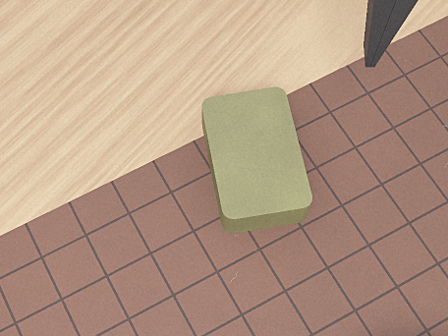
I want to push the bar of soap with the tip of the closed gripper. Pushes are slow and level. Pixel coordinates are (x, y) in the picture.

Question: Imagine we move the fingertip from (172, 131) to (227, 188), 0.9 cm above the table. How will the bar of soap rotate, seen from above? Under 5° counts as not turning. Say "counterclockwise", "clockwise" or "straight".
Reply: counterclockwise
